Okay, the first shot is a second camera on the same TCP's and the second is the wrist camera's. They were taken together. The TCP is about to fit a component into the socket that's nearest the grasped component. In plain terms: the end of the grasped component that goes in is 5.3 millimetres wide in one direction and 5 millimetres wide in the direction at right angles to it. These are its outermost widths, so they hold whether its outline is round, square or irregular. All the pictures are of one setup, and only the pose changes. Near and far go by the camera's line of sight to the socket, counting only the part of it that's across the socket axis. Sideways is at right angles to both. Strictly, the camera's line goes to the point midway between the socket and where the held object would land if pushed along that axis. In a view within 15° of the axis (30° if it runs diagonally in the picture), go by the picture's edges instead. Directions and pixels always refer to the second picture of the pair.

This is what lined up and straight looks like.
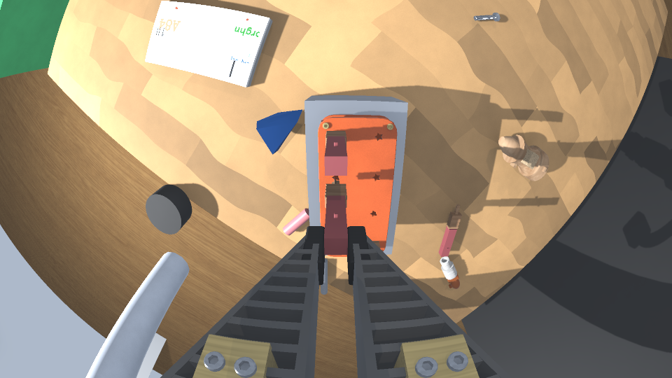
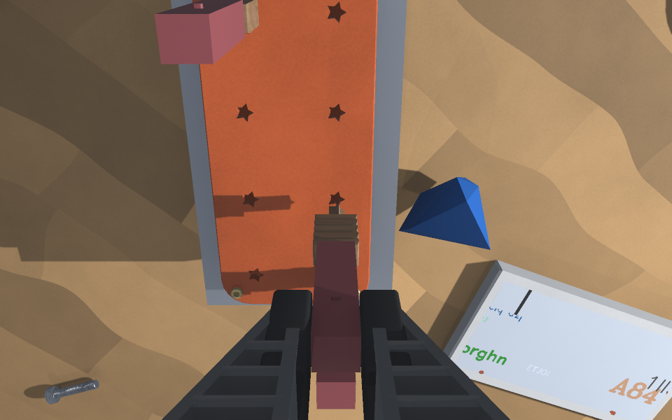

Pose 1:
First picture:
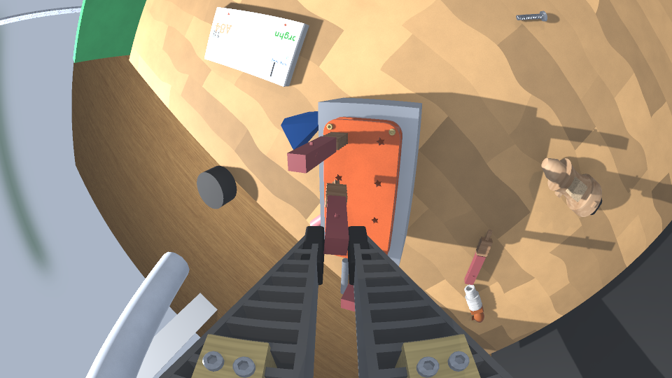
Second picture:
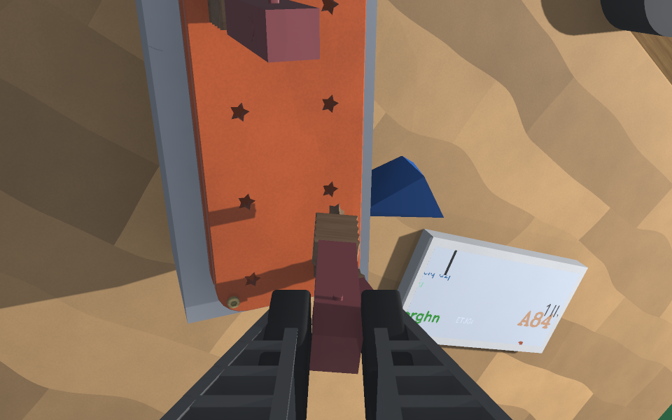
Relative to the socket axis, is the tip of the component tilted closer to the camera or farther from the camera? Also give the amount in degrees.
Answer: 14° farther
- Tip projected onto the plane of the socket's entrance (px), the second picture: [322, 195]
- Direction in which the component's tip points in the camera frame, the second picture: [0.00, -0.42, 0.91]

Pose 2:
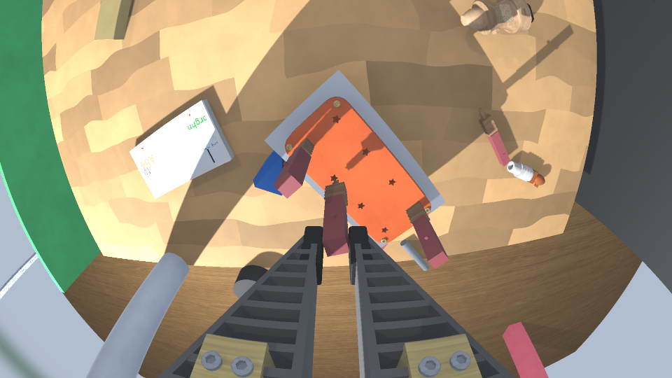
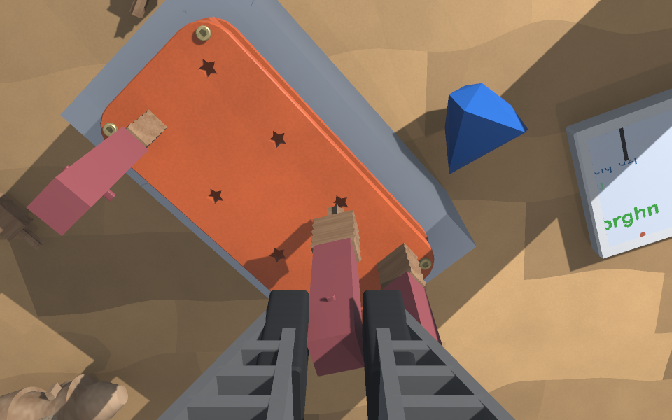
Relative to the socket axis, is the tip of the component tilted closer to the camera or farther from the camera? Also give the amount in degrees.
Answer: 1° closer
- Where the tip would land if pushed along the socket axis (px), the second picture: [335, 202]
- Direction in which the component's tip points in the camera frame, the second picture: [0.00, -0.42, 0.91]

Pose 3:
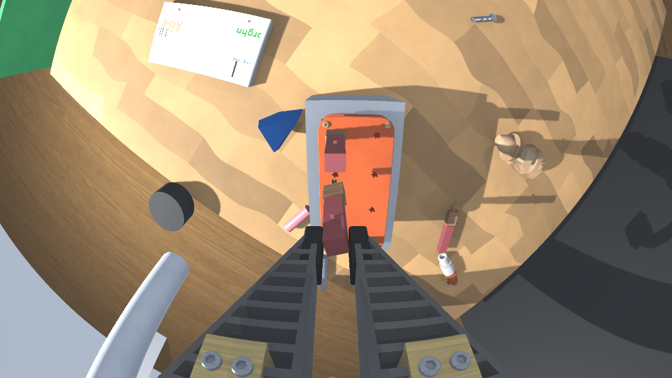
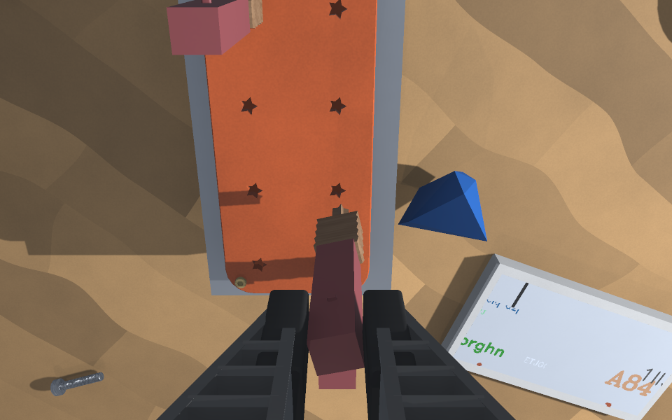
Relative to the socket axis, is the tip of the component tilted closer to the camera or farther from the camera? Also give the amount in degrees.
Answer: 0°
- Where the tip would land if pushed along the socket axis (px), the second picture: [340, 192]
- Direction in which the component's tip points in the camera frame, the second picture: [0.02, -0.42, 0.91]

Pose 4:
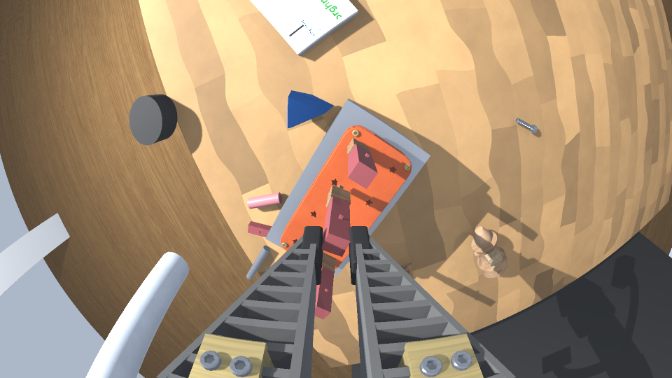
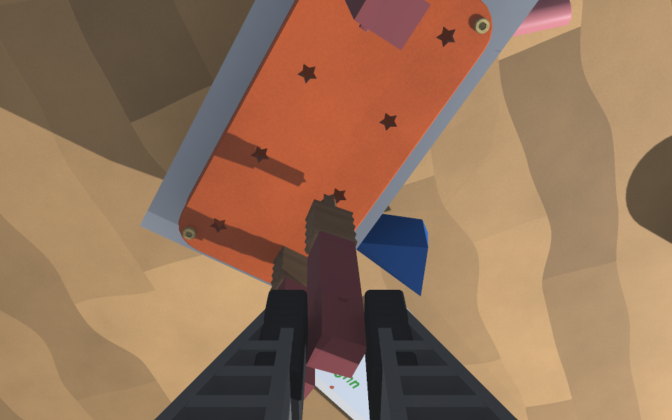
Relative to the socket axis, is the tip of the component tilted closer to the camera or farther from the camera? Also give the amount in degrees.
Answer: 0°
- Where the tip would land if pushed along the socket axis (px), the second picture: [327, 192]
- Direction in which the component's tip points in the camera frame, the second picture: [-0.04, -0.47, 0.88]

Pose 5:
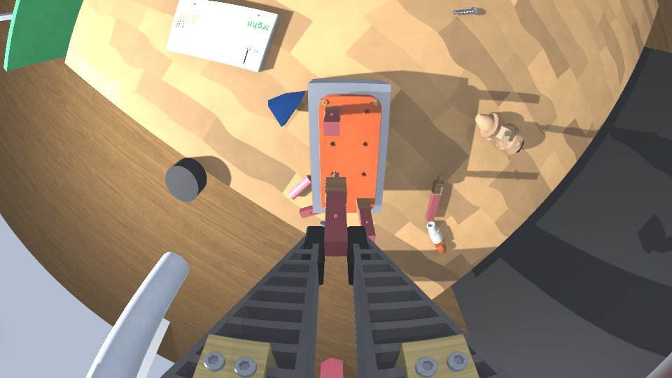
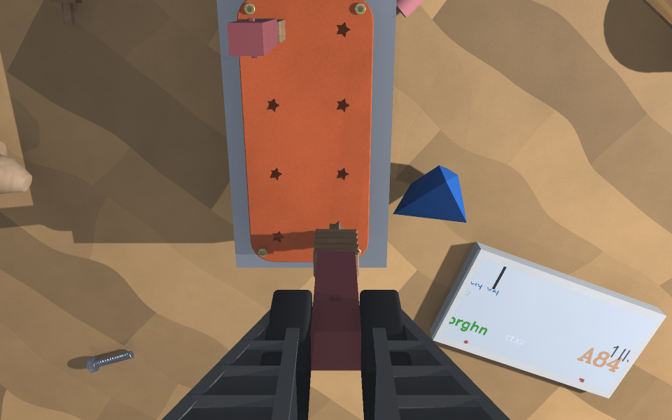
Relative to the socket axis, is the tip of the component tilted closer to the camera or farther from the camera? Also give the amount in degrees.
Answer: 2° farther
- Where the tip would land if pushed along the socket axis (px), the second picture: [336, 172]
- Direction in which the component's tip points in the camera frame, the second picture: [0.00, -0.32, 0.95]
